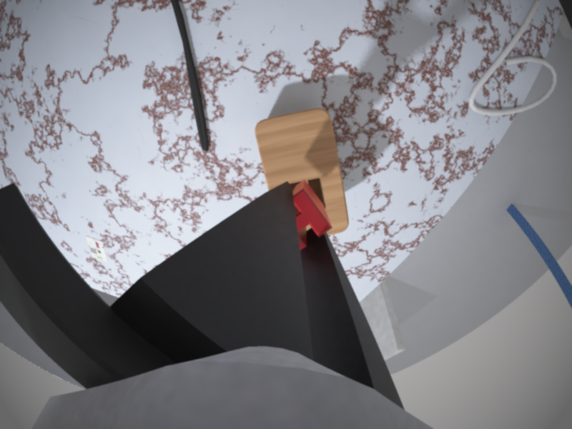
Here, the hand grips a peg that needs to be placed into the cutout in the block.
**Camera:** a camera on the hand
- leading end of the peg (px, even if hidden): (301, 201)
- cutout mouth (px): (307, 196)
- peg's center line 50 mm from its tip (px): (299, 215)
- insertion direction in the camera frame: [0.06, -0.30, 0.95]
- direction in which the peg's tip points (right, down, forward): [0.08, -0.20, 0.98]
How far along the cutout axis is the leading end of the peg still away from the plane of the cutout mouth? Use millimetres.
Can't tell exactly from nearly end-on: about 8 to 29 mm. A look from the side would help.
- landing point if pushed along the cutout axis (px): (301, 195)
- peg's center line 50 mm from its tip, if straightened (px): (301, 224)
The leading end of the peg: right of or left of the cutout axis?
left
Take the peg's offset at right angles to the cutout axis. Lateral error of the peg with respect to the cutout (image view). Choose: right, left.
Left
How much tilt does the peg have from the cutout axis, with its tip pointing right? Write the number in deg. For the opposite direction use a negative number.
1.3
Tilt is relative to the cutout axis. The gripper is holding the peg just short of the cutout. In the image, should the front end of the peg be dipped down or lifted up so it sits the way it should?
up
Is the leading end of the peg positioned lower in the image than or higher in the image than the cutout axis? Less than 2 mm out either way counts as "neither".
neither
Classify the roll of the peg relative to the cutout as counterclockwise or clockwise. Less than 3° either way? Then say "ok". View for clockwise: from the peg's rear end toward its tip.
counterclockwise
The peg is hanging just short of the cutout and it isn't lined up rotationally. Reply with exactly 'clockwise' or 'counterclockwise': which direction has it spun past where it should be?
counterclockwise
